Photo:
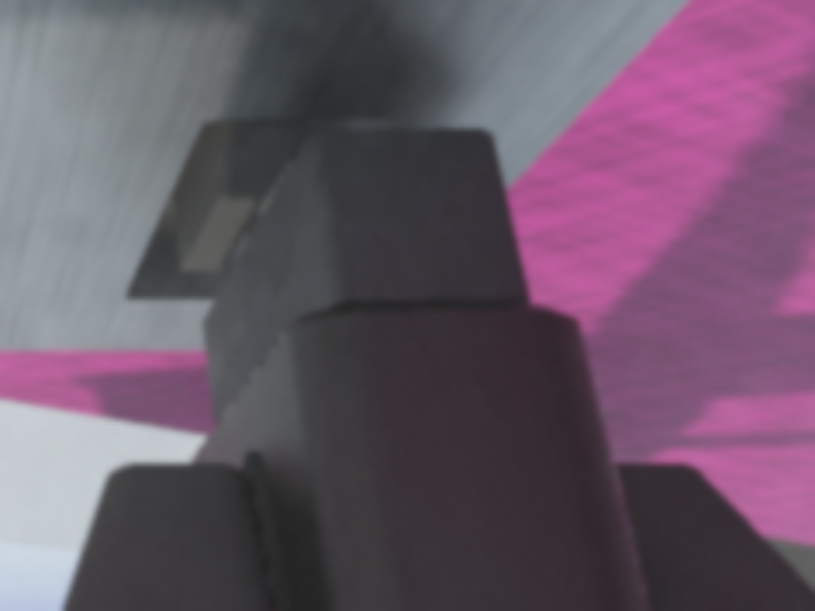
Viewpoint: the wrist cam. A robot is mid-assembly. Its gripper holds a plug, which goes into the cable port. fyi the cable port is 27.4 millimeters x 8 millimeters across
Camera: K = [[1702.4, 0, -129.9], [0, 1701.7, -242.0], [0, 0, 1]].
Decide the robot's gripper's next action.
Move the plug 3.9 mm to the left and 1.6 mm further from the camera. Then guide it straight in.

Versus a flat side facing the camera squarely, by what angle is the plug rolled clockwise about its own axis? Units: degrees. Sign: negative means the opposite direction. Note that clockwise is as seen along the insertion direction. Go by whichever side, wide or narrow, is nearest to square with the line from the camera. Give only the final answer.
+15
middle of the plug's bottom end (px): (327, 236)
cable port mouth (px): (240, 222)
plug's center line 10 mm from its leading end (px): (364, 465)
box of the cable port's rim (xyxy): [121, 118, 397, 300]
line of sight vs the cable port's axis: 73°
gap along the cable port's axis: 1.4 mm
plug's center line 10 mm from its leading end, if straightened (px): (361, 466)
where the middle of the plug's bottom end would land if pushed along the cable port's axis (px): (322, 205)
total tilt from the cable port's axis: 1°
